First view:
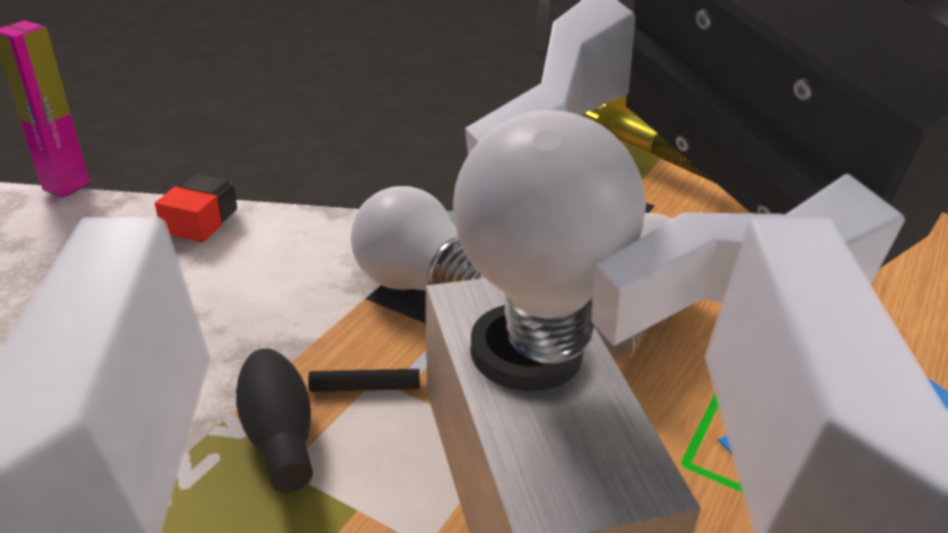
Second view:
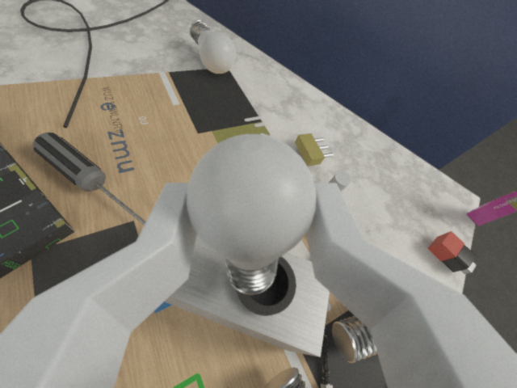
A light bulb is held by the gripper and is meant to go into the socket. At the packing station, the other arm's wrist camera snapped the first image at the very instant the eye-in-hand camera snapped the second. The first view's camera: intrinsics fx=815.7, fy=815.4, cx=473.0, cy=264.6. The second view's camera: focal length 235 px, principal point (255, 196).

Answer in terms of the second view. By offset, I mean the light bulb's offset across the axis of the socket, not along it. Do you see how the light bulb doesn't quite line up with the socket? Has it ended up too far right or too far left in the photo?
It's ended up too far left.
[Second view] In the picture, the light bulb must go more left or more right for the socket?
More right
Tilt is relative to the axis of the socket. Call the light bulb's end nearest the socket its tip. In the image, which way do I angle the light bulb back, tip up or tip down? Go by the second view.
Tip up
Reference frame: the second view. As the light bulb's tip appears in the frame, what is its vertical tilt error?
Tip tilted down
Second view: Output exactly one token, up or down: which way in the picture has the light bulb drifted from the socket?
up
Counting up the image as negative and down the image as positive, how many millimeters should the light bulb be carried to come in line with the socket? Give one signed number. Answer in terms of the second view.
+1.7 mm
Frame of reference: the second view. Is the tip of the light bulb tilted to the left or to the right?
The tip is tilted to the right.
